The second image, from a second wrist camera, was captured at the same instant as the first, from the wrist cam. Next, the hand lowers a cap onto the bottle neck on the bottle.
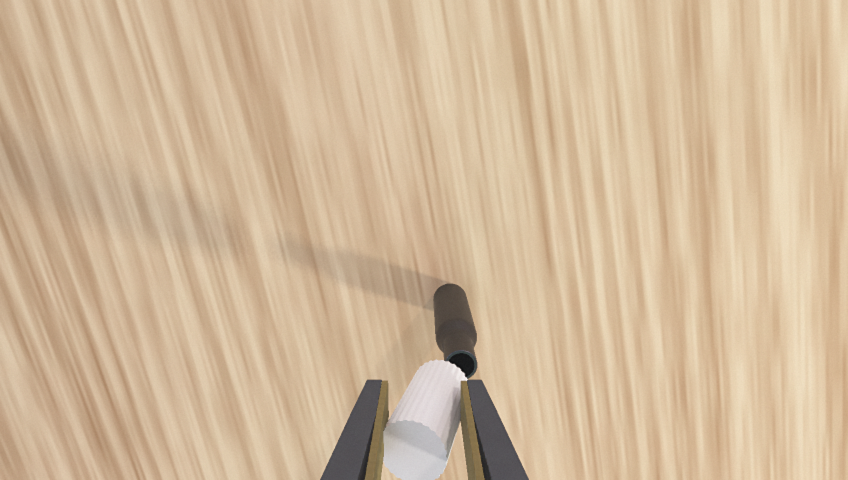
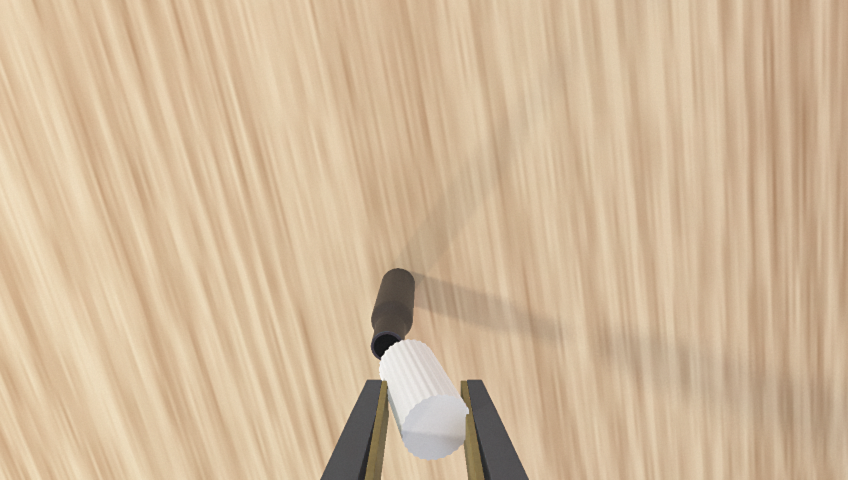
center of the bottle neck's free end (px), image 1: (461,365)
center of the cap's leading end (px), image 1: (441,385)
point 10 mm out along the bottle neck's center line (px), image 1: (463,380)
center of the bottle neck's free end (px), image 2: (387,346)
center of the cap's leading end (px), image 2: (407,365)
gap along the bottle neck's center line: 13.0 mm
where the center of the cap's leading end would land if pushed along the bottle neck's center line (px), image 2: (408,346)
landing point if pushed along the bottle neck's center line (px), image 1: (439,365)

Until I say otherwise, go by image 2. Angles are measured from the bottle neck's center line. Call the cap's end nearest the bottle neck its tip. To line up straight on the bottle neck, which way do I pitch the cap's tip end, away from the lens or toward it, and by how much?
Toward the lens, 2°

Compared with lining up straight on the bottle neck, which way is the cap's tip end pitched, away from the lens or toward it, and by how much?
Away from the lens, 2°

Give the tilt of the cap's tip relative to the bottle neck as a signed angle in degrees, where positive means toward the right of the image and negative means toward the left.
-15°

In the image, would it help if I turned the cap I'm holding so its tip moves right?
Yes

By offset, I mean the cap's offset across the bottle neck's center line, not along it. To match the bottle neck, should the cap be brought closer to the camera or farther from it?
Farther

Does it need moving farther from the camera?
Yes.
